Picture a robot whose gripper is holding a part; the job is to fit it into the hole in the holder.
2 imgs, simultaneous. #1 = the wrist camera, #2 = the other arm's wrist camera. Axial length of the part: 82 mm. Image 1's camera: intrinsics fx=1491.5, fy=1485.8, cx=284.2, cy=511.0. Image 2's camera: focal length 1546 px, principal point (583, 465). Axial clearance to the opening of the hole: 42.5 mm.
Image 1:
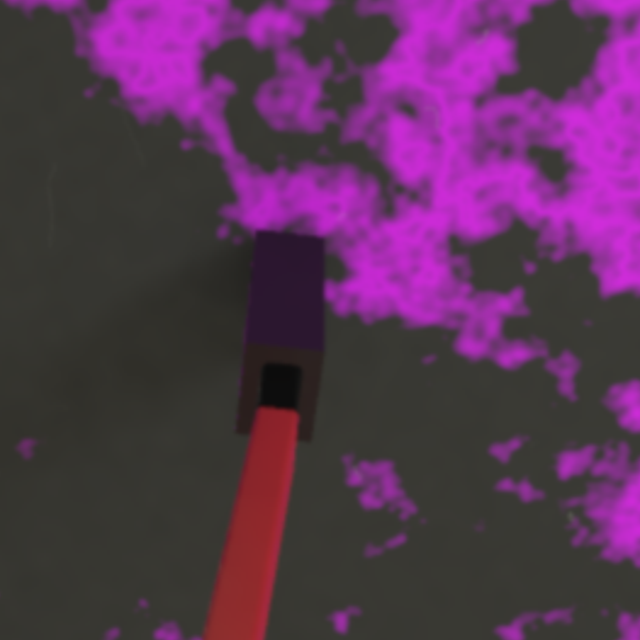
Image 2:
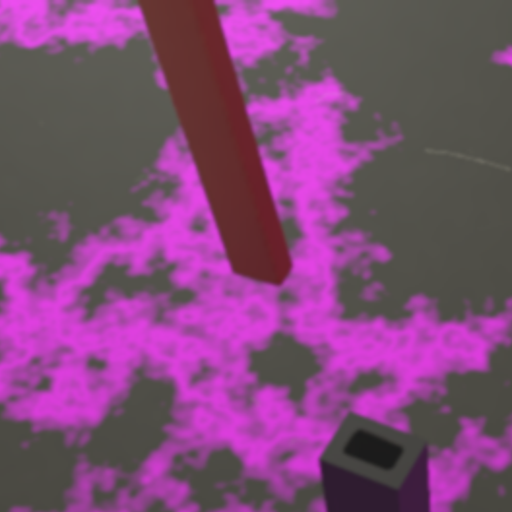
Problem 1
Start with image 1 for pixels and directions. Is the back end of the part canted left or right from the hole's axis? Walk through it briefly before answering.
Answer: Tip at (274, 442)
30 mm back along its center line: (248, 569)
If it were straight, that would be at (266, 587)
The difference has a component of 19.2 px left
At about 9.38 px/mm, that's 19.2 / 9.38 = 2.0 mm
Its back end leans asin(2.0 / 30) = 4° that way, so its tip points right
Answer: Left
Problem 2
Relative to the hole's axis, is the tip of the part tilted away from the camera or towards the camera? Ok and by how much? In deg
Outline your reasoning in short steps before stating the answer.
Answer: Tip at (274, 442)
30 mm back along its center line: (248, 569)
If it were straight, that would be at (266, 587)
The difference has a component of 16.0 px towards the camera
At about 7.52 px/mm, that's 16.0 / 7.52 = 2.1 mm
Its back end leans asin(2.1 / 30) = 4° that way, so its tip points away from the camera
Answer: Away, 4°
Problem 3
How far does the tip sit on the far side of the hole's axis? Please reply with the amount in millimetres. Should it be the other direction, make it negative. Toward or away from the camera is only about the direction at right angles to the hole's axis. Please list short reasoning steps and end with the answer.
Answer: Image 1: tip at (274, 442), hole at (279, 393)
Image 2: tip at (262, 268), hole at (373, 449)
Let g be the gap along the axis, d the offset away from image 1's camera, and s the offset to the right in image 1
s ≈ -0.3 mm
In image 1 it looks 6.1 mm out along the axis: 0.49 g + 0.87 d = 6.1
In image 2 it looks 30.9 mm out along the axis: 0.58 g - 0.38 d + 0.72 s = 30.9
Solving: g = 42.5 mm, d = -16.9 mm
Answer: -16.9
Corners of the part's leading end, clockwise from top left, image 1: (256, 406), (298, 411), (292, 477), (251, 473)
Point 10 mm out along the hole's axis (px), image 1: (277, 426)
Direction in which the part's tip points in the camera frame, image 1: [0.09, -0.49, 0.87]
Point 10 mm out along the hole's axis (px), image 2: (370, 416)
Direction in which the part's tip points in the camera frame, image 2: [0.03, 0.54, 0.84]
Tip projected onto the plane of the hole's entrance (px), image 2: (288, 423)
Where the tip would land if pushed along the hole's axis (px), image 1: (282, 294)
